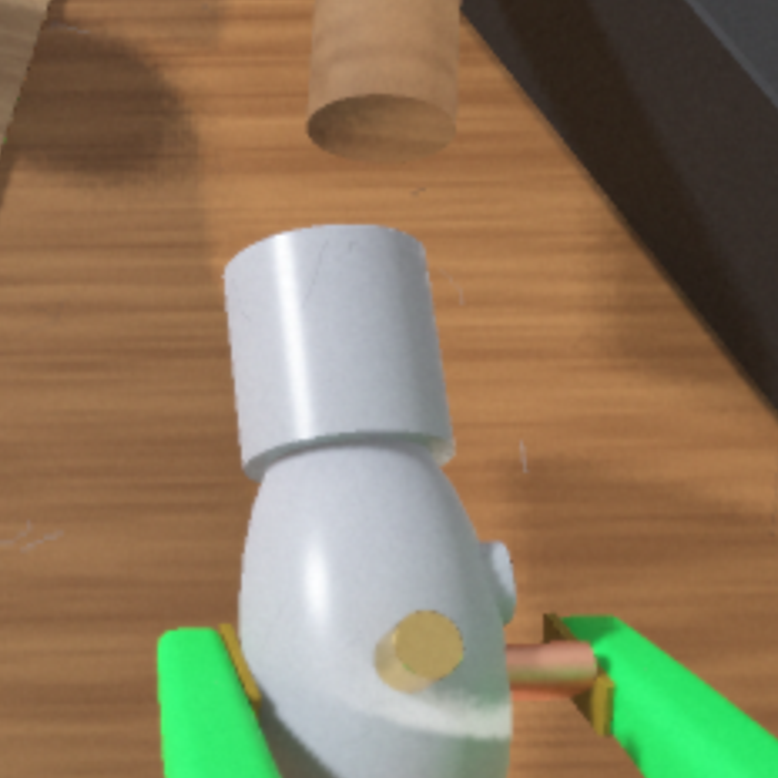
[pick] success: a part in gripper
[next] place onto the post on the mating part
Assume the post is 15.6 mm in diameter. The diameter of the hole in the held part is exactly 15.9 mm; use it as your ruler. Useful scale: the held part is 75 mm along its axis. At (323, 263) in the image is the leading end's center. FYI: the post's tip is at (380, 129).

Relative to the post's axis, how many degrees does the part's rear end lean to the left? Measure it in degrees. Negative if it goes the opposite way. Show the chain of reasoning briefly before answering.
Leading end at (323, 263)
30 mm back along its center line: (358, 546)
If it were straight, that would be at (306, 544)
The difference has a component of 52.5 px to the right
At about 10.53 px/mm, that's 52.5 / 10.53 = 5.0 mm
Its rear end leans asin(5.0 / 30) = 10° that way, so its leading end points to the left
Answer: -10
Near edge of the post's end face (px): (383, 94)
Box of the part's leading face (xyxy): [223, 222, 424, 300]
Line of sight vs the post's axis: 62 degrees
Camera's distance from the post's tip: 18.7 cm
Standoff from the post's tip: 16.0 mm
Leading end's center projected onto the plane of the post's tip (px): (331, 127)
